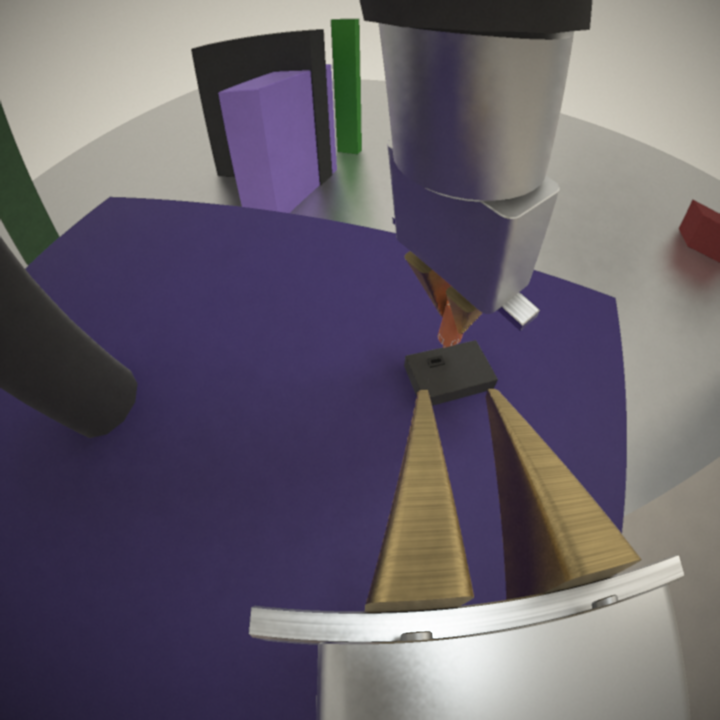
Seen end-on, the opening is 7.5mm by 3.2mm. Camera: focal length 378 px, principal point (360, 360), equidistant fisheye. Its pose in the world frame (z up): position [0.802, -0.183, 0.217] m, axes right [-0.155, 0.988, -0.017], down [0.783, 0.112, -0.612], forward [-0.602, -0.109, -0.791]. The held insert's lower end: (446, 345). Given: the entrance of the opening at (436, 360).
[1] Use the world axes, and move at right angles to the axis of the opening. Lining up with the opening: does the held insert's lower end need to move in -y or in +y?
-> -y
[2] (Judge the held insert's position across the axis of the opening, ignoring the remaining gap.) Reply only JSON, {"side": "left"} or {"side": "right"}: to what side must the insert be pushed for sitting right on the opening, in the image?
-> {"side": "left"}
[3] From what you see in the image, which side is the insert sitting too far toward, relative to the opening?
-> The right
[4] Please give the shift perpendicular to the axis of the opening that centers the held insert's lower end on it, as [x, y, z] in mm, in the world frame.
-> [2.0, -5.2, 0.0]
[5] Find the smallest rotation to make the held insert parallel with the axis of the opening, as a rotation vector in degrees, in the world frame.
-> [1, -6, 0]
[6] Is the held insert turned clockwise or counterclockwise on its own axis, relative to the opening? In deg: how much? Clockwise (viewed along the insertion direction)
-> Hard to tell from this view: probably between 3 deg counterclockwise and 35 deg counterclockwise. A closer look or another angle would help.
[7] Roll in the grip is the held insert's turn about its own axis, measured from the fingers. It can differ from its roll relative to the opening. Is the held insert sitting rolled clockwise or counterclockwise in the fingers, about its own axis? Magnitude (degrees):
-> Unclear from this view: somewhere between 17 deg clockwise and 15 deg counterclockwise. I'd look again from closer, or from another side.
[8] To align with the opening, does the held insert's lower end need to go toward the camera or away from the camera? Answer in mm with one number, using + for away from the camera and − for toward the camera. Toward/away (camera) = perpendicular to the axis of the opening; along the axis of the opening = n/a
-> -2.8
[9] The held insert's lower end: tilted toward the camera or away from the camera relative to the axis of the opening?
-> Away
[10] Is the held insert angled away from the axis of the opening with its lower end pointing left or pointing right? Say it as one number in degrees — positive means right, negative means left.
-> -2
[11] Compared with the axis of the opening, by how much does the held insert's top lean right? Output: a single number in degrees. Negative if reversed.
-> 2
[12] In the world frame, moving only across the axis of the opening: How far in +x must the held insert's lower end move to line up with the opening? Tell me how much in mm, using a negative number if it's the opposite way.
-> 2.0
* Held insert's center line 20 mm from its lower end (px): (452, 327)
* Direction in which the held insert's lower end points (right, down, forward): [0.02, 0.52, 0.85]
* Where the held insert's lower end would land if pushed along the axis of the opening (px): (443, 359)
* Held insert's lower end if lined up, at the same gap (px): (439, 346)
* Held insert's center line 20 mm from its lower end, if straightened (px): (451, 324)
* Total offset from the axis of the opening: 5.6 mm
